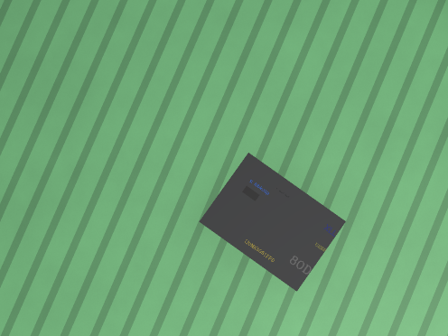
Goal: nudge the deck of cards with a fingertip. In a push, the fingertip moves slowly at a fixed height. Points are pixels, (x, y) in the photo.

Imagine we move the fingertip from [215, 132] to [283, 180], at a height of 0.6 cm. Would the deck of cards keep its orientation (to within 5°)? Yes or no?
No
